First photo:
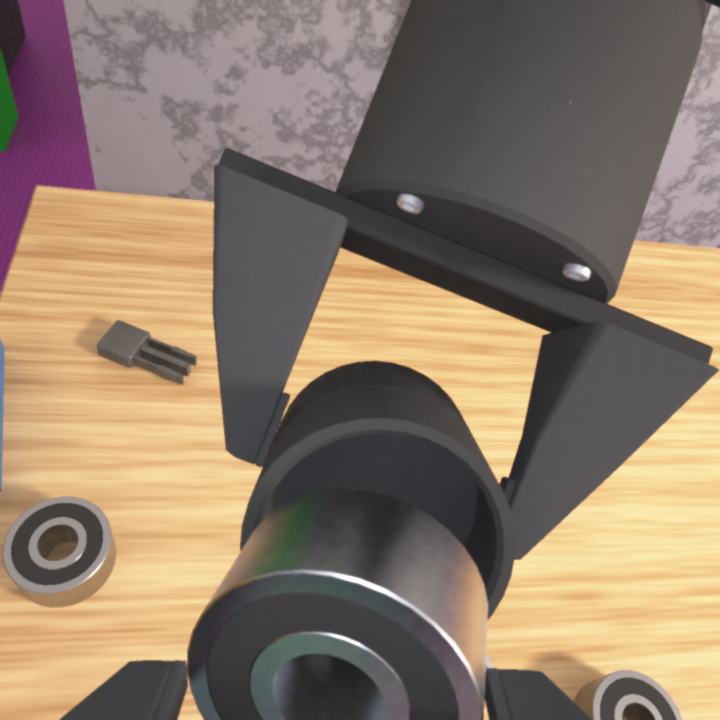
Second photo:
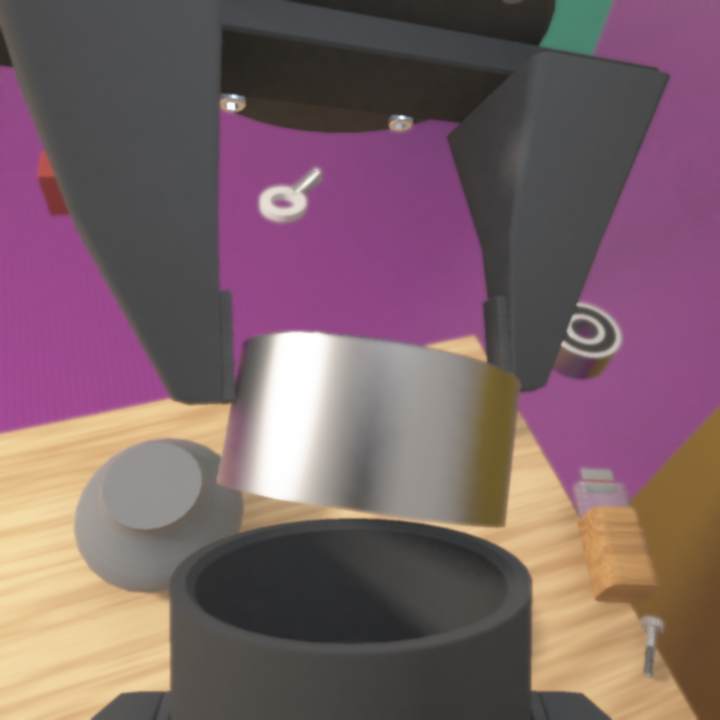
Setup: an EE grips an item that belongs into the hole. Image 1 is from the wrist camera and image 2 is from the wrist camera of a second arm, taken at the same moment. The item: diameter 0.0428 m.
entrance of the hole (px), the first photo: (377, 550)
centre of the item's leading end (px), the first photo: (359, 599)
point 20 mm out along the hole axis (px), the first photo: (381, 616)
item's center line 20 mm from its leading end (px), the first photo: (329, 695)
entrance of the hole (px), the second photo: (351, 567)
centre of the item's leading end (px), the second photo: (360, 502)
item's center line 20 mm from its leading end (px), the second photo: (379, 372)
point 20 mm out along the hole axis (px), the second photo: (351, 426)
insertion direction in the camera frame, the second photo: [0.00, 1.00, 0.04]
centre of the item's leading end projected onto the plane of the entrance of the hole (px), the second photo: (360, 553)
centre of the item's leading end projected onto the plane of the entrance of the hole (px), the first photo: (359, 575)
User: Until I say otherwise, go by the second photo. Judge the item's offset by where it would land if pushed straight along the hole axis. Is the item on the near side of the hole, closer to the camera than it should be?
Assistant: No
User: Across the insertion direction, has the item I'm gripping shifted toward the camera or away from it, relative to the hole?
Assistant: It has shifted away from the camera.
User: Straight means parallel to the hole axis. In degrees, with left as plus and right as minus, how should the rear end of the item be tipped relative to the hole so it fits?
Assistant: +8°
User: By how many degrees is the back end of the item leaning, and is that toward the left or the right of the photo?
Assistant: 8°, toward the right.
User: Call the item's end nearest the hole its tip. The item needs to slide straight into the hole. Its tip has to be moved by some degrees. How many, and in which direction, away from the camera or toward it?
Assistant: 12 degrees, away from the camera.
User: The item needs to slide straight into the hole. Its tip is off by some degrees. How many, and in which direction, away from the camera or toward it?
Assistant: 12 degrees, toward the camera.
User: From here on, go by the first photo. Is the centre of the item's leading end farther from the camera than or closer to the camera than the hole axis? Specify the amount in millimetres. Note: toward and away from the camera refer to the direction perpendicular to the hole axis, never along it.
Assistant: farther, 4.9 mm
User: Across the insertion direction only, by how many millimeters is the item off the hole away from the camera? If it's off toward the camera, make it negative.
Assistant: +4.9 mm
